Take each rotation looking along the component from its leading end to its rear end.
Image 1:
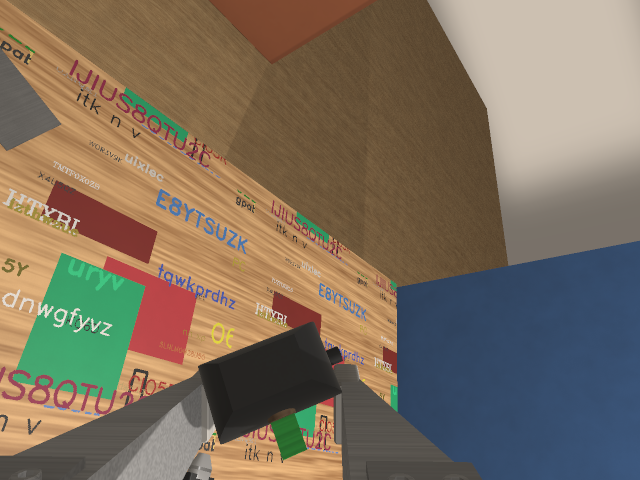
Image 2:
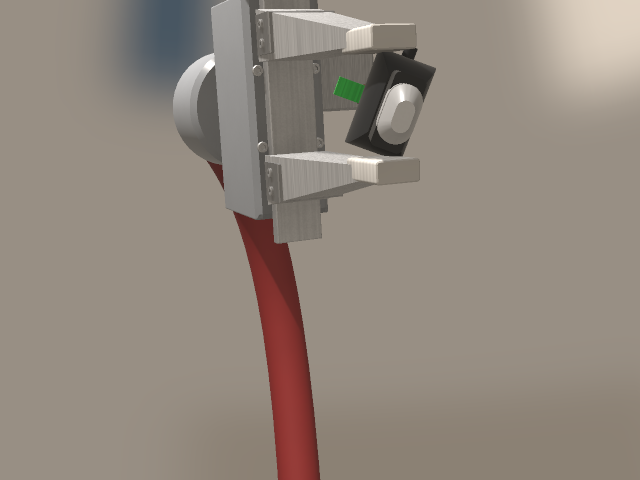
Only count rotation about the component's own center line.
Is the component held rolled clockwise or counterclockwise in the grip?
Clockwise
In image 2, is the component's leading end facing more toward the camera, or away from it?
Toward
